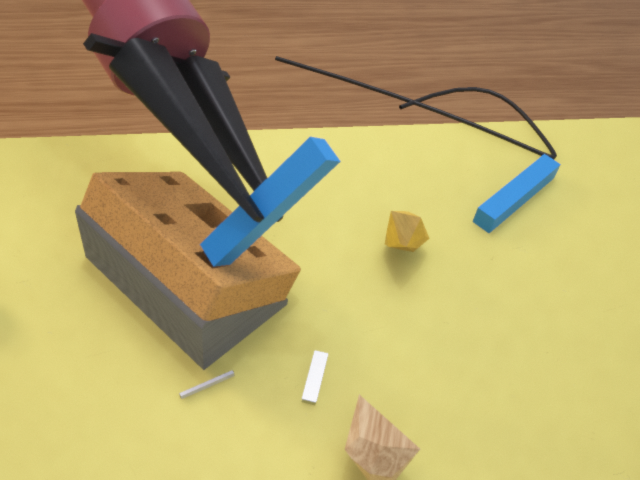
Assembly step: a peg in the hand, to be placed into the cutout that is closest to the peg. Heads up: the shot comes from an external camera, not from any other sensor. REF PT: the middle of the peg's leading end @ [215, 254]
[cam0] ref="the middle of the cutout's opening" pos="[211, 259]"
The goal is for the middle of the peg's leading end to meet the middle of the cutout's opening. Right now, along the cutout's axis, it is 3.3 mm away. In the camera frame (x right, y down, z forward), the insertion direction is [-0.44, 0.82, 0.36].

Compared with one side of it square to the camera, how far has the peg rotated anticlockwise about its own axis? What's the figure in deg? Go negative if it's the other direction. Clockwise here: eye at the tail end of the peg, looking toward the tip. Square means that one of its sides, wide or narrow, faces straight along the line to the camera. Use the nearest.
-23
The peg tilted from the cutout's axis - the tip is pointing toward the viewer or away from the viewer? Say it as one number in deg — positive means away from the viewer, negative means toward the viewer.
+7
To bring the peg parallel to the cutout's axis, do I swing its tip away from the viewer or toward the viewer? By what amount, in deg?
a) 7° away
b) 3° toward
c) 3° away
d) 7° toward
d
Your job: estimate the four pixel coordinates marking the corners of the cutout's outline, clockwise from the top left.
[193, 252], [211, 249], [230, 265], [212, 268]
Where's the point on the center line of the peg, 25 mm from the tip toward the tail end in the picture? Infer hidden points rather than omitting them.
[242, 228]
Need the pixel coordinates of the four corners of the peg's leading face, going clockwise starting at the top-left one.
[199, 244], [216, 243], [230, 264], [213, 266]
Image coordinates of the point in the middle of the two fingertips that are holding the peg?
[270, 220]
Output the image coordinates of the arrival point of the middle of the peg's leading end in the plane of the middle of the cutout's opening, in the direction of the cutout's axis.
[213, 259]
